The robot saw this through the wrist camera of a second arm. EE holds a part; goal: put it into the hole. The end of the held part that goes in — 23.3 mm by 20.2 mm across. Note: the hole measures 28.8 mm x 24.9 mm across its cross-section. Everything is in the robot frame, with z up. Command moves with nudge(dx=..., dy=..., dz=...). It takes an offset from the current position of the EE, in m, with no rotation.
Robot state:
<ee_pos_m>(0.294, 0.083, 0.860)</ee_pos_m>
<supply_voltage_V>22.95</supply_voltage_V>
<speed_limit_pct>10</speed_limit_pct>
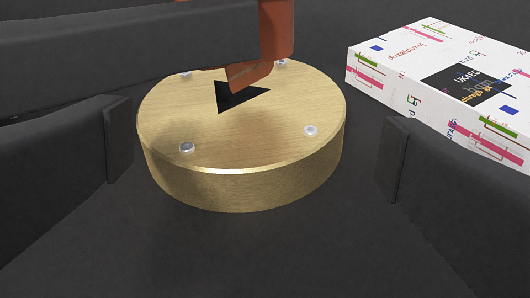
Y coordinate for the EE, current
0.083
